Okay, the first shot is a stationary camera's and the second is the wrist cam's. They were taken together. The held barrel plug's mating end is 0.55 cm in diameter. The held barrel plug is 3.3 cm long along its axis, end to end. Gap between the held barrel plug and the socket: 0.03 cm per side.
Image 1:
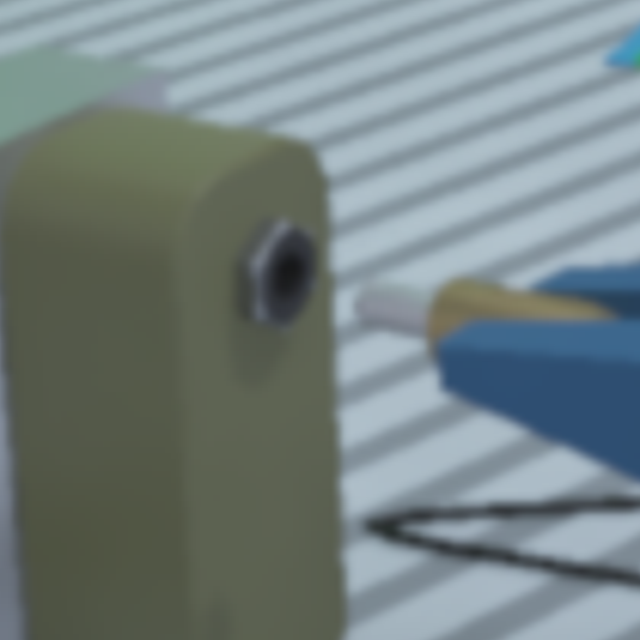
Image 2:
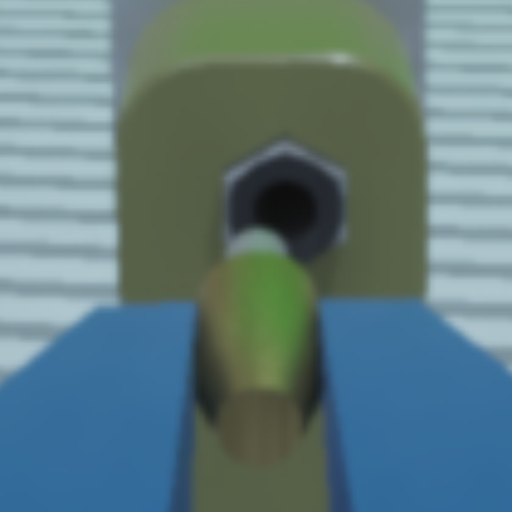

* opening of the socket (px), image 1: [288, 276]
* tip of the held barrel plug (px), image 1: [364, 302]
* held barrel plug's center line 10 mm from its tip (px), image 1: [442, 318]
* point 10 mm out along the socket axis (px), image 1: [363, 292]
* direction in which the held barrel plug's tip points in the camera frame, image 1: [-0.83, -0.17, 0.54]
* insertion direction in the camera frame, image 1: [-0.83, -0.17, 0.54]
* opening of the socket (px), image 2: [285, 210]
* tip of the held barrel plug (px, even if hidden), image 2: [257, 256]
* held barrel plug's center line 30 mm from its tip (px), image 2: [259, 406]
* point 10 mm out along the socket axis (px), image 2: [287, 250]
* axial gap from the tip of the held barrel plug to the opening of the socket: 11.9 mm
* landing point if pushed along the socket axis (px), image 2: [256, 209]
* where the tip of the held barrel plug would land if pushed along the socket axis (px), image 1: [274, 282]
